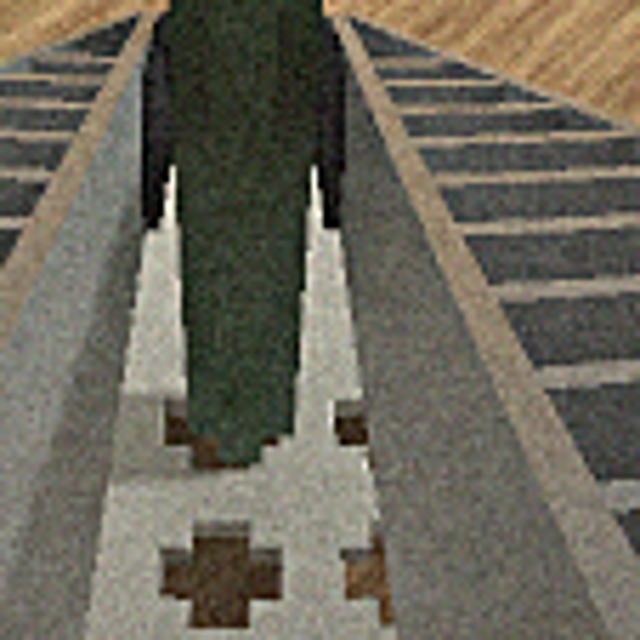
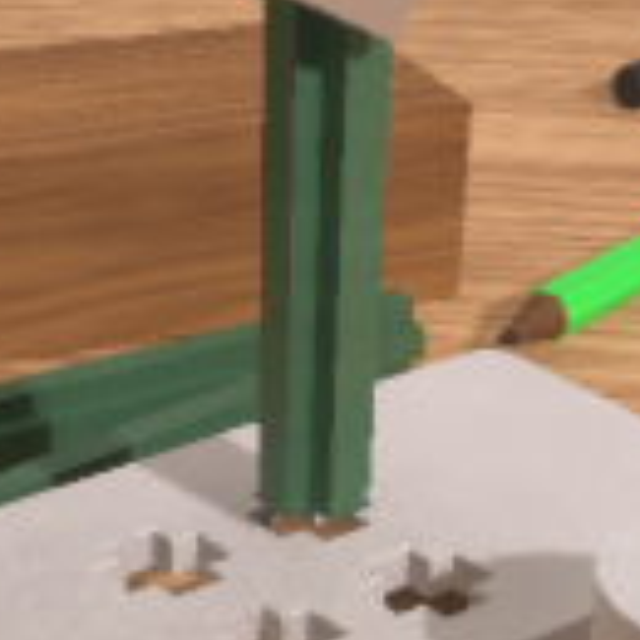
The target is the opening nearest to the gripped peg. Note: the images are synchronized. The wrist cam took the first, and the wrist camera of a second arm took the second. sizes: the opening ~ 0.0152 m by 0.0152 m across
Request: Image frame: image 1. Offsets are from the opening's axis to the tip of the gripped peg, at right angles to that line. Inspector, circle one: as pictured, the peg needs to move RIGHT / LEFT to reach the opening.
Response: Left

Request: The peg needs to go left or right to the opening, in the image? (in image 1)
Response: Left

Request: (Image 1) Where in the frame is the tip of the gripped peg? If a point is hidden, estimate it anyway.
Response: x=241, y=422

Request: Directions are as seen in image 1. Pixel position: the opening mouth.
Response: x=221, y=421

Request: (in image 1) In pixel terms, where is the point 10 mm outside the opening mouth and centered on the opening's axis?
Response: x=220, y=386

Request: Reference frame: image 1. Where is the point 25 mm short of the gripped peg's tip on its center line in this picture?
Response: x=242, y=325

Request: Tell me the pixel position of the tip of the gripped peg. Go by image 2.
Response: x=314, y=498

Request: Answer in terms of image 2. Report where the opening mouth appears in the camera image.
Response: x=310, y=508

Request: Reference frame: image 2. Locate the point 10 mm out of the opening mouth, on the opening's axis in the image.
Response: x=312, y=438

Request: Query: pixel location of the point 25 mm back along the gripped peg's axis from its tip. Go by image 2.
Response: x=319, y=312

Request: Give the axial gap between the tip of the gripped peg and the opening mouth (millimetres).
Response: 3

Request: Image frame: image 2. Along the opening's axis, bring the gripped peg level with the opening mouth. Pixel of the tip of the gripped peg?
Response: x=313, y=520

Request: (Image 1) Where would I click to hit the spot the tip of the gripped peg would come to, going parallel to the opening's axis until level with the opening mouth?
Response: x=241, y=432
